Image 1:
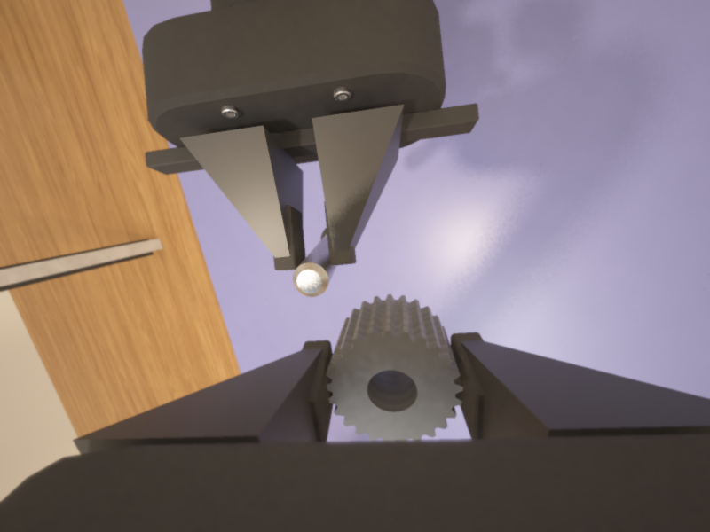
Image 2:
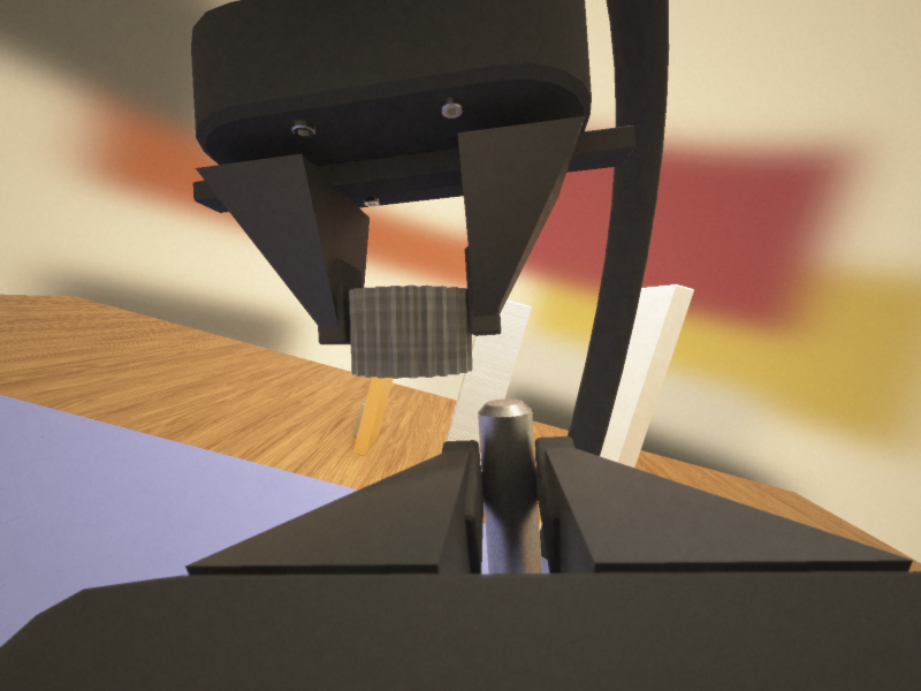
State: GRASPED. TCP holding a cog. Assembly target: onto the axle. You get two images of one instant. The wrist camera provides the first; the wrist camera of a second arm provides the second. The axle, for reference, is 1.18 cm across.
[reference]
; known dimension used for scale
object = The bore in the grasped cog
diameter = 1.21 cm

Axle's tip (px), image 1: (309, 282)
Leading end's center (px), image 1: (392, 343)
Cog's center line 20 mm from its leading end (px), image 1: (392, 386)
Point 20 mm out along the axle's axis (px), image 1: (292, 308)
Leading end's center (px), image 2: (413, 370)
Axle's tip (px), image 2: (504, 402)
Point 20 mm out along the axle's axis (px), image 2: (497, 310)
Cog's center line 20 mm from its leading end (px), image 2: (411, 298)
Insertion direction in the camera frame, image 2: [0.07, 1.00, 0.04]
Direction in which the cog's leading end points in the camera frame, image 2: [0.01, 1.00, 0.05]
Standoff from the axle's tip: 6.2 mm
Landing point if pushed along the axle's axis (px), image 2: (414, 392)
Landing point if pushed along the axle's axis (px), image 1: (391, 333)
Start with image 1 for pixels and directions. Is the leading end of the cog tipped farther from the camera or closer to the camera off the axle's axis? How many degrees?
Closer, 0.6 degrees
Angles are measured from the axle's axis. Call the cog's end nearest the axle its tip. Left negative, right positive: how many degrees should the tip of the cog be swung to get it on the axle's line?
-3.2°
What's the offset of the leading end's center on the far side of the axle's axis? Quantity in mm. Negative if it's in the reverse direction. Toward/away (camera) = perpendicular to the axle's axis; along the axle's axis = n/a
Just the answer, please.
12.3
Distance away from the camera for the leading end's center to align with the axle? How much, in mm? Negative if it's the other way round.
-12.3
